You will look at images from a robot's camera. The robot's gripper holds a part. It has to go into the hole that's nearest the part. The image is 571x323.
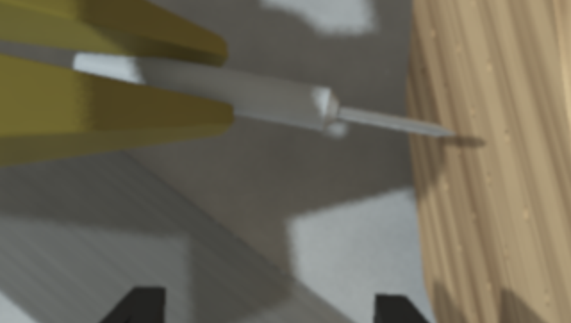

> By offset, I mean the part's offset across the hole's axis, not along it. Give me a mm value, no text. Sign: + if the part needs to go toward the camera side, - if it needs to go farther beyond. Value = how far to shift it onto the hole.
-2.0
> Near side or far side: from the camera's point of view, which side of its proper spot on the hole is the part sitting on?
Near side
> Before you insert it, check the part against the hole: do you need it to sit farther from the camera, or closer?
Farther
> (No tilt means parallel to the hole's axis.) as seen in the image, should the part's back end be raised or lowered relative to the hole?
it should be lowered.
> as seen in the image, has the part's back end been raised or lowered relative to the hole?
it's been raised.
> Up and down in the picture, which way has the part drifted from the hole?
Up
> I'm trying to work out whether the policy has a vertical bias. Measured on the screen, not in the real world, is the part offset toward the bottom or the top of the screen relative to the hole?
Top
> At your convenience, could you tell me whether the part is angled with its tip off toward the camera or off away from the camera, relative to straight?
Toward
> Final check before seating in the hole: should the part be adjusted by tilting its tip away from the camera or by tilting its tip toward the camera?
It should be adjusted by tilting its tip 9° away from the camera.
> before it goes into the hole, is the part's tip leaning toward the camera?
yes
